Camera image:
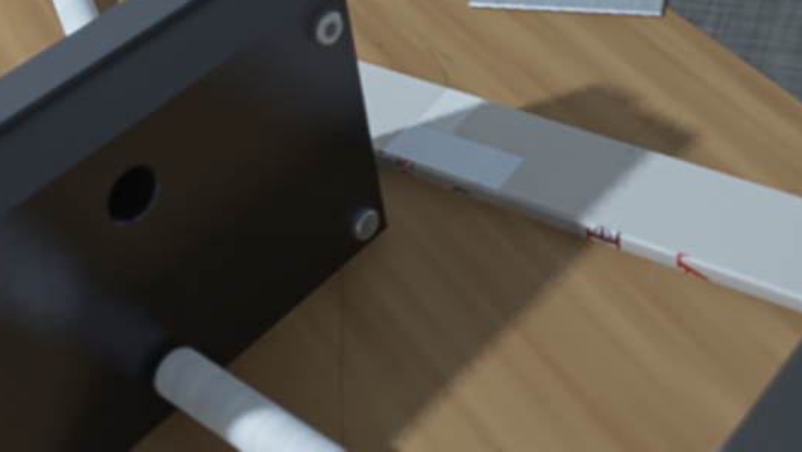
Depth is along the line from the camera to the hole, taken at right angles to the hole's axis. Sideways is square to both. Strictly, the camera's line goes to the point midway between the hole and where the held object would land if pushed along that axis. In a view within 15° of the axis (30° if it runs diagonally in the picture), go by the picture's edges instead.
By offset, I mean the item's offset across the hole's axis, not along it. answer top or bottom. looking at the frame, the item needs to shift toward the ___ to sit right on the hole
top

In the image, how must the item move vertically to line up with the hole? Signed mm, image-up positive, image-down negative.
+17.6 mm

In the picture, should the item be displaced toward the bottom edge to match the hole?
No

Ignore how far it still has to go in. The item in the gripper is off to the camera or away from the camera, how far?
Away from the camera, 27.0 mm.

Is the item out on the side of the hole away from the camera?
Yes

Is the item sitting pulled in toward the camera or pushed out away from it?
Pushed out away from the camera, 27.0 mm.

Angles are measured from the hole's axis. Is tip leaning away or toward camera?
away
